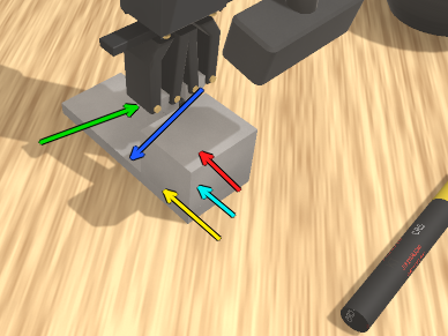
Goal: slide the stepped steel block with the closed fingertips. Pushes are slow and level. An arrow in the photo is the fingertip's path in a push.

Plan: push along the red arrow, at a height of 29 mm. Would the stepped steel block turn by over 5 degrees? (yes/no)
no
